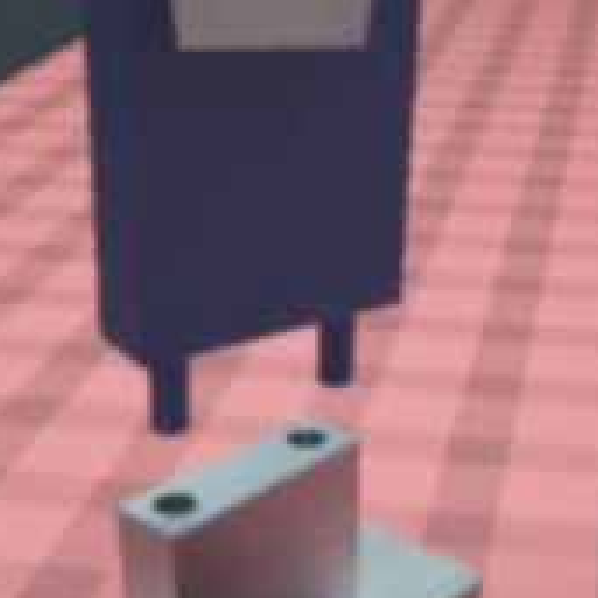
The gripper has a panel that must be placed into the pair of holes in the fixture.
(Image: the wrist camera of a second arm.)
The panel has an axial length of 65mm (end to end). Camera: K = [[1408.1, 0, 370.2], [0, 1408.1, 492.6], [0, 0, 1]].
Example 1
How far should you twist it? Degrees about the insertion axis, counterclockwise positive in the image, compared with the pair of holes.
+13
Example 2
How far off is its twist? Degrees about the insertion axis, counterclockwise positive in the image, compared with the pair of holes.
-13
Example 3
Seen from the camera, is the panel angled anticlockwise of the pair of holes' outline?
No
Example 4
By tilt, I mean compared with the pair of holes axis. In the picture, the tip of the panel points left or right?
left
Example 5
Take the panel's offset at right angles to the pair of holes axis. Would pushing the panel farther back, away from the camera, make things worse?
No
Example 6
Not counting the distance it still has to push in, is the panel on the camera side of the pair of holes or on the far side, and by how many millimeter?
On the camera side, 3.6 mm.
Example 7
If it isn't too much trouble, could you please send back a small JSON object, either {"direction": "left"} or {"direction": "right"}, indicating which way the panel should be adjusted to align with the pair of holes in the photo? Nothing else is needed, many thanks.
{"direction": "left"}
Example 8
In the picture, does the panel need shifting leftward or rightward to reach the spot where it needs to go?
It needs shifting leftward.
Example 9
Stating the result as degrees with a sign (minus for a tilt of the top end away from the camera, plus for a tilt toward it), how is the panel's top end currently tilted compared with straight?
+2°
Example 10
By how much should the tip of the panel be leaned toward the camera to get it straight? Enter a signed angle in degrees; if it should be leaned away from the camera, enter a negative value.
2°
